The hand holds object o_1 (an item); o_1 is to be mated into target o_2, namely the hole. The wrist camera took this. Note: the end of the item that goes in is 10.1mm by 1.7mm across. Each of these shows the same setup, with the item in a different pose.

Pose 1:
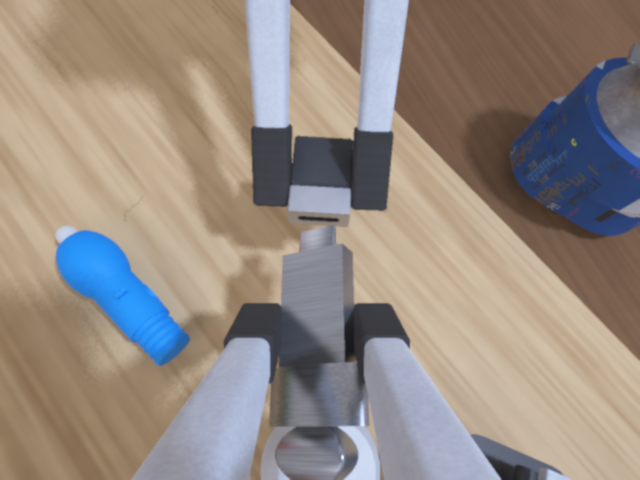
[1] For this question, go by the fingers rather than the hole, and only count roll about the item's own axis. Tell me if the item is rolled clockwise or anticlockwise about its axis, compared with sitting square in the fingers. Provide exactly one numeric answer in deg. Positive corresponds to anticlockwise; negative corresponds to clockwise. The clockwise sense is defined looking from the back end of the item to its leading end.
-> 28
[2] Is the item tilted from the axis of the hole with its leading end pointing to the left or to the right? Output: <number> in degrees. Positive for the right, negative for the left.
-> -3
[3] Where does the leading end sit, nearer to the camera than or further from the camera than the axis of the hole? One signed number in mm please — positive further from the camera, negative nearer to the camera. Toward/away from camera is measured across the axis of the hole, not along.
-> -2
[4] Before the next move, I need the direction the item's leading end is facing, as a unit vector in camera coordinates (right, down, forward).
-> [0.00, -0.92, 0.39]

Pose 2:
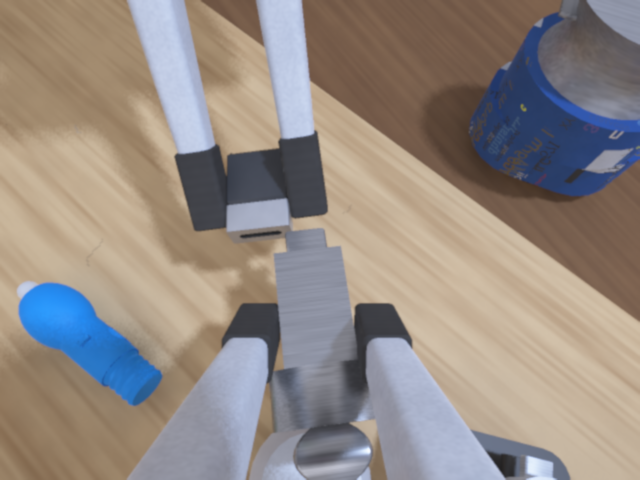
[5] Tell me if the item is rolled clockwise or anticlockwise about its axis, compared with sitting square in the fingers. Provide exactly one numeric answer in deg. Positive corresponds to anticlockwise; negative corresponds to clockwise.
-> 0
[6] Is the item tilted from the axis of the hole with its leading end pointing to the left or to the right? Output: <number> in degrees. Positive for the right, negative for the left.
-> -3
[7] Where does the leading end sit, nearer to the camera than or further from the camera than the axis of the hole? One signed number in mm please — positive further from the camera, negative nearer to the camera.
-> -2
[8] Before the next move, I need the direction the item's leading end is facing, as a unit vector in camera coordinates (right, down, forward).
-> [-0.13, -0.91, 0.39]

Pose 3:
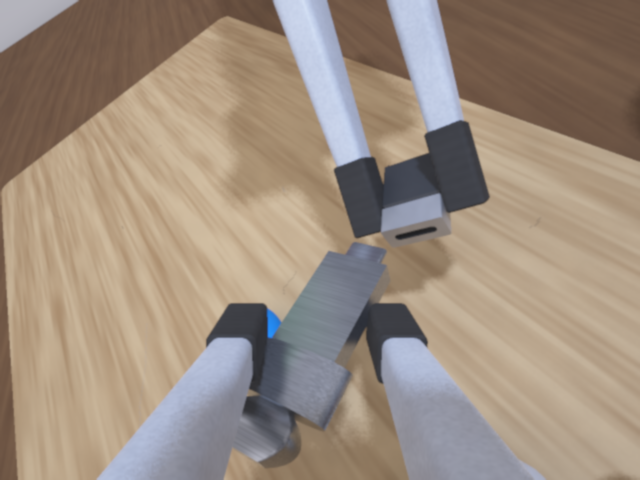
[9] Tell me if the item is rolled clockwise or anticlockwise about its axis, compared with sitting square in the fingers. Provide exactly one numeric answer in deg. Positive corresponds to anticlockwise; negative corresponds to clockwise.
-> 17
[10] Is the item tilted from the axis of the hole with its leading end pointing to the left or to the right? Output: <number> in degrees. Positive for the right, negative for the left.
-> 21
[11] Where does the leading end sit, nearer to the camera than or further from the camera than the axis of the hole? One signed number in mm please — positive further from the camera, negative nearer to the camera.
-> 4
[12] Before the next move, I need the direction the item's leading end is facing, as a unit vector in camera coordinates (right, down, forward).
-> [0.48, -0.72, 0.51]

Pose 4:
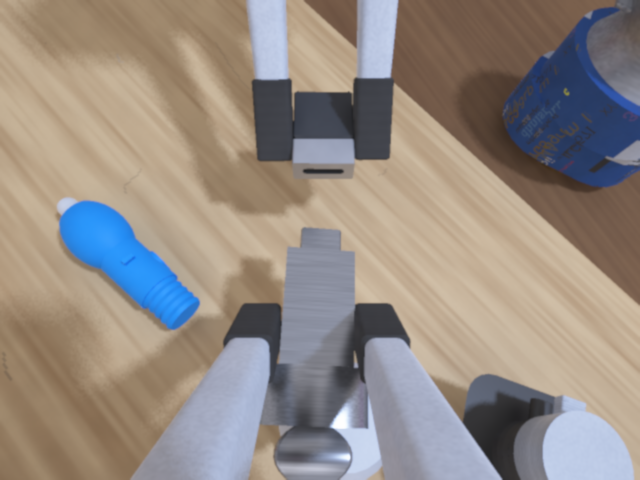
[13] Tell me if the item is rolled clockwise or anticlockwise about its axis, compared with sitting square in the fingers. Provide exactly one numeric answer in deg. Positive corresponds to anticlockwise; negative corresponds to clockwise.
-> -5
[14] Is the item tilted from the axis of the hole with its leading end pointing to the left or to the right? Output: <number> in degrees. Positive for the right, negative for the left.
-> 2
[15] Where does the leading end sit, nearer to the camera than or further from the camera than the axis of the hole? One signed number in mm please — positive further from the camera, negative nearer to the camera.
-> 1
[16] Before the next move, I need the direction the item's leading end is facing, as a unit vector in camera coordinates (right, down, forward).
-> [0.04, -0.93, 0.37]

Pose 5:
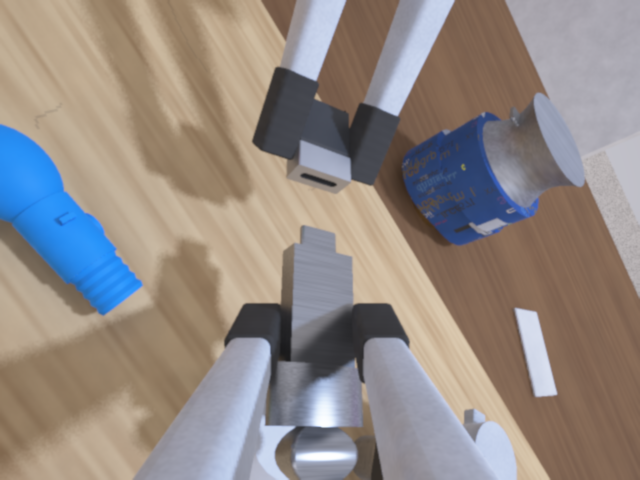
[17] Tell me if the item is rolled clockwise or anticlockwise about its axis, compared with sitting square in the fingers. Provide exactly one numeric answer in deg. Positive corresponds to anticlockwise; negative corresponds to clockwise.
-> -31
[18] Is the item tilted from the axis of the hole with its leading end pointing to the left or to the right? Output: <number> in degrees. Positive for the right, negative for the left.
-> 0
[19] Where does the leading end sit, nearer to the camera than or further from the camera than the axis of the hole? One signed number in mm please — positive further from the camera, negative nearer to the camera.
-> 0
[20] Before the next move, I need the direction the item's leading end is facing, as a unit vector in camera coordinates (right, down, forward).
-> [0.00, -0.92, 0.39]
